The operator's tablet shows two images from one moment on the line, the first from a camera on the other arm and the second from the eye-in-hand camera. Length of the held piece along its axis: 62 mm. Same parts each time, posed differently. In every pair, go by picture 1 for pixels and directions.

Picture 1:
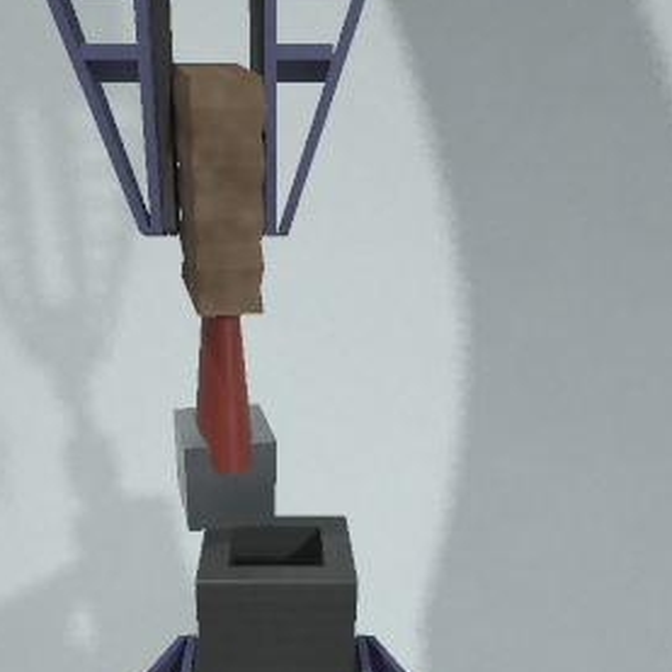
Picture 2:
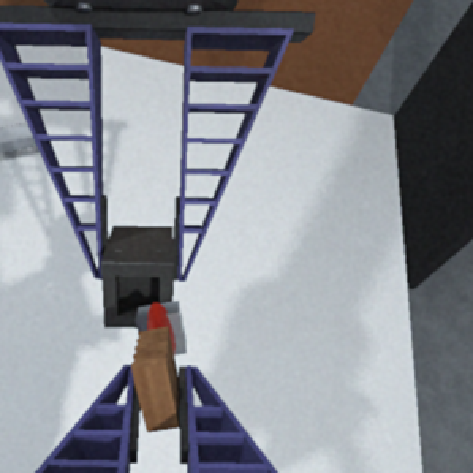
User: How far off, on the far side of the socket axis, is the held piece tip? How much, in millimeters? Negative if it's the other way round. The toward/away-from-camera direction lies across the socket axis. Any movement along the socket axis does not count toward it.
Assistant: 9

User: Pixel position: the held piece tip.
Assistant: [225, 506]

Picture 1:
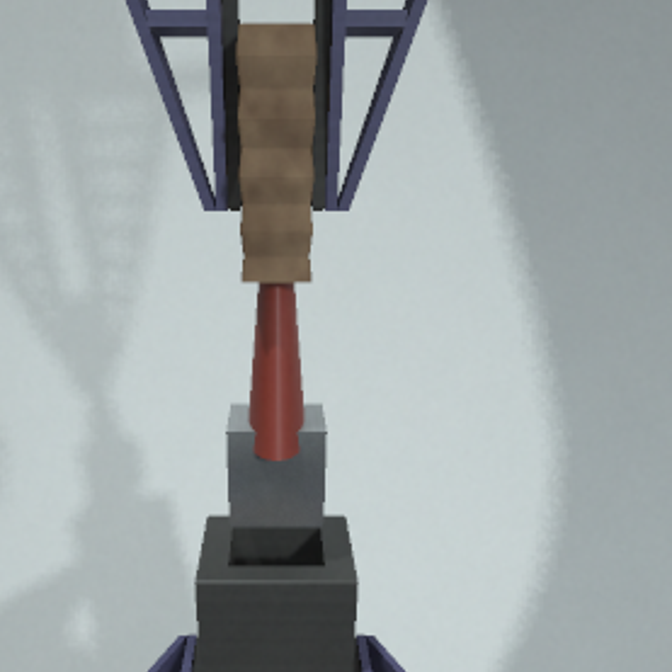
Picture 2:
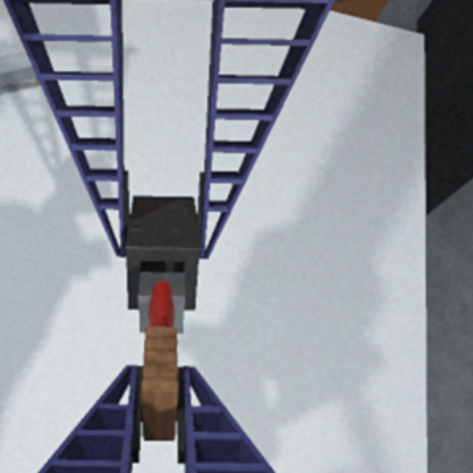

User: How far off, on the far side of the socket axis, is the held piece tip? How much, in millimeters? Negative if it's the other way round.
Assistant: 0

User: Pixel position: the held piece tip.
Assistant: [276, 509]

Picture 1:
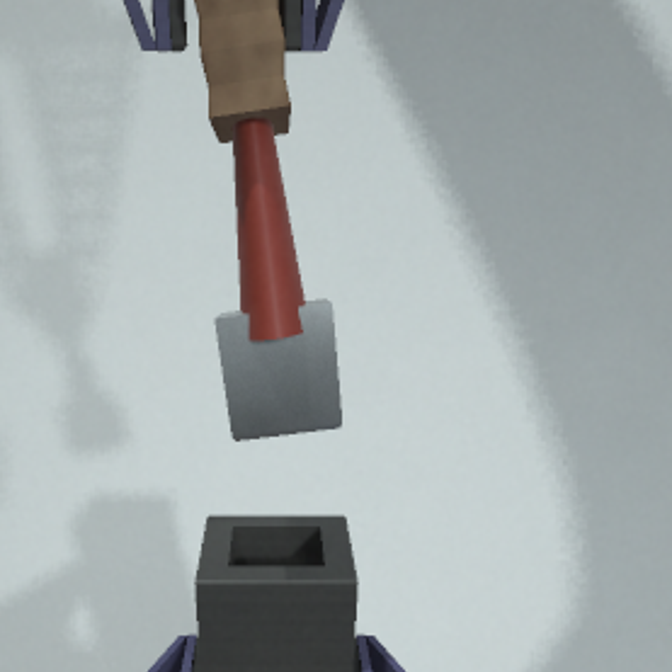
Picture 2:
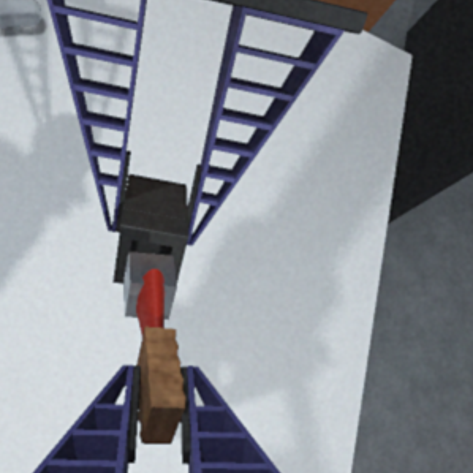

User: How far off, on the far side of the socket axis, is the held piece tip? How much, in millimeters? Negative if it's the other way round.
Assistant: -11

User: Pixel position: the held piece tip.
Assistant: [286, 425]

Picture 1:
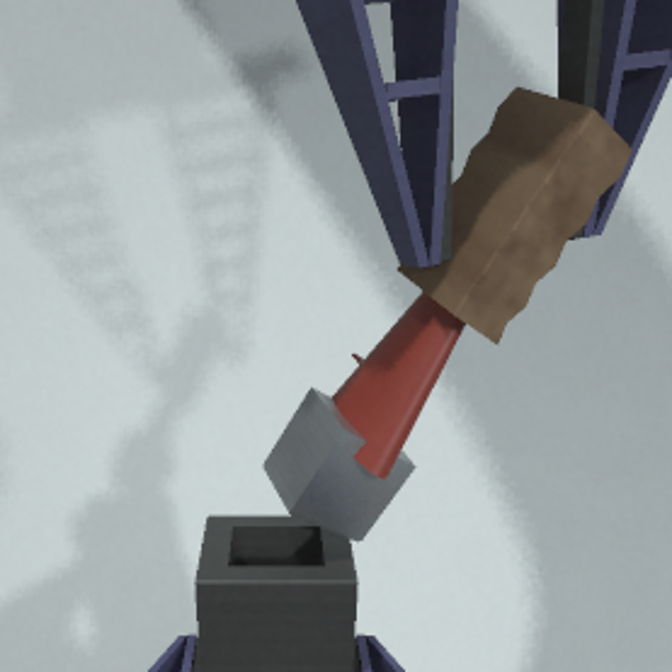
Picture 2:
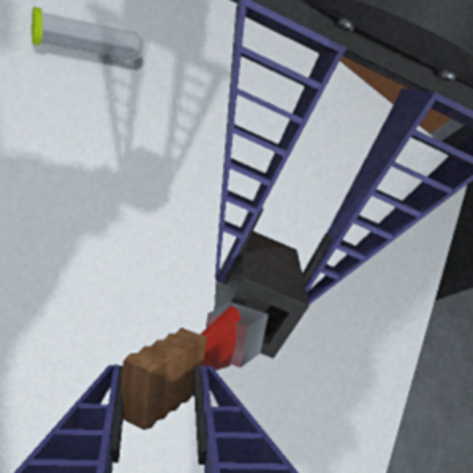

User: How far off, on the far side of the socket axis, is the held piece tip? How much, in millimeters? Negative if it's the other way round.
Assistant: 0

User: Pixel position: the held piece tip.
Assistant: [310, 505]

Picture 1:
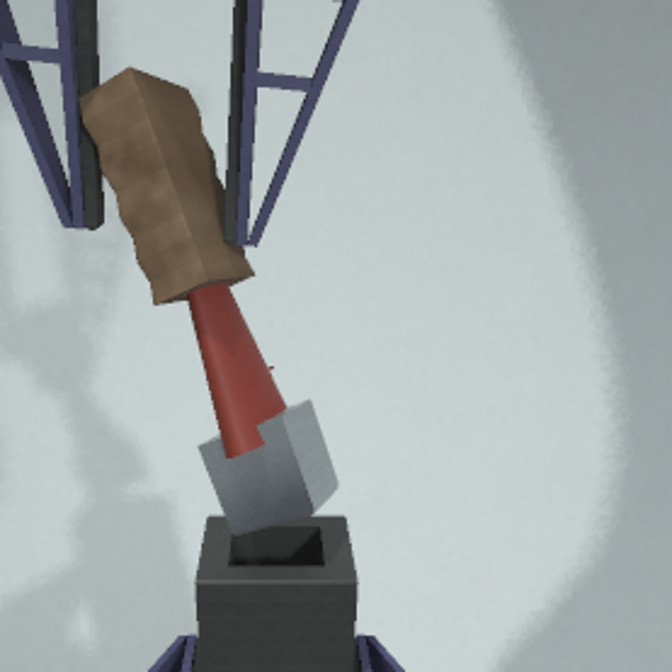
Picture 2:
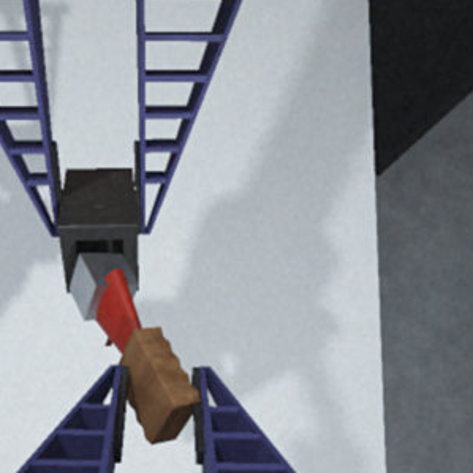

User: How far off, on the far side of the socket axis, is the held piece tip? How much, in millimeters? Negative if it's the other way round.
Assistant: 0

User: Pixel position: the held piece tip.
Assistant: [288, 512]
